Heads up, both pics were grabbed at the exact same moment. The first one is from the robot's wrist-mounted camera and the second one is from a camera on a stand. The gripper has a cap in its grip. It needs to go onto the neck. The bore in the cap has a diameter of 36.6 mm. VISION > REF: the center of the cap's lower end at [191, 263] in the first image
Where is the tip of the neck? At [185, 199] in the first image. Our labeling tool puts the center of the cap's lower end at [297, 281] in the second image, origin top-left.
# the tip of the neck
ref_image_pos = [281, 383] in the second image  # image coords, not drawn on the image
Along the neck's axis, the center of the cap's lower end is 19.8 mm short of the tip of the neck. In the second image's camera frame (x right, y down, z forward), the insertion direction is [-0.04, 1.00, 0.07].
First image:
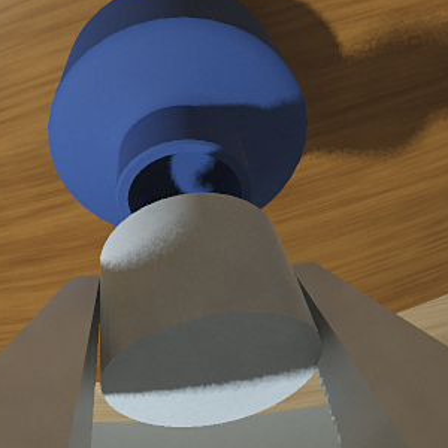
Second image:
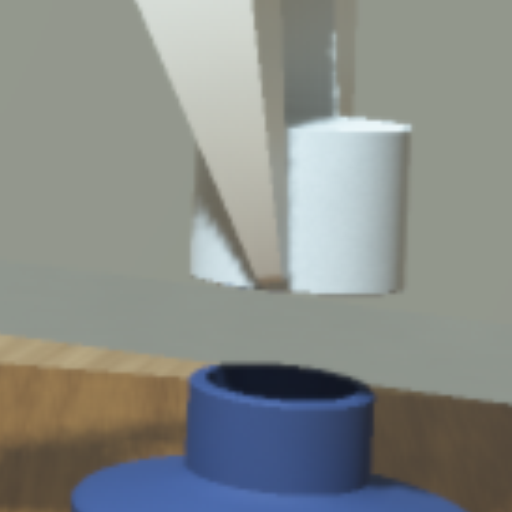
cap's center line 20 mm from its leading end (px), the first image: [205, 336]
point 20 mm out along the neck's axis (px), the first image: [190, 258]
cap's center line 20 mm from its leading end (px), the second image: [301, 174]
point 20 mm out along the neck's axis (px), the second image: [287, 278]
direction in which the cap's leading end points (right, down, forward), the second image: [-0.04, 1.00, -0.01]
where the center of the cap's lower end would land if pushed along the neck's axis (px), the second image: [291, 384]
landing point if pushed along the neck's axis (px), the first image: [185, 205]

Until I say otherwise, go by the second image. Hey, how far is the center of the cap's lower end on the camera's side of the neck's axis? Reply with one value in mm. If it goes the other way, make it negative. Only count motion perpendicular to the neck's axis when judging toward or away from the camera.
0.3

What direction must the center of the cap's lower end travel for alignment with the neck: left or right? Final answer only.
left

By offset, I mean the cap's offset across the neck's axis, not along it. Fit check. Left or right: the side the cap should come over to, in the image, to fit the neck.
Left

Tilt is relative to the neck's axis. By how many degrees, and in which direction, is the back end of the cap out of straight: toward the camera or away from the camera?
5°, away from the camera

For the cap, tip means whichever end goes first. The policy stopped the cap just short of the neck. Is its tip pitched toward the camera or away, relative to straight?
Its tip is pitched toward the camera.

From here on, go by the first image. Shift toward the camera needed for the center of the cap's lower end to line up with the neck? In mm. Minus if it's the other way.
1.9
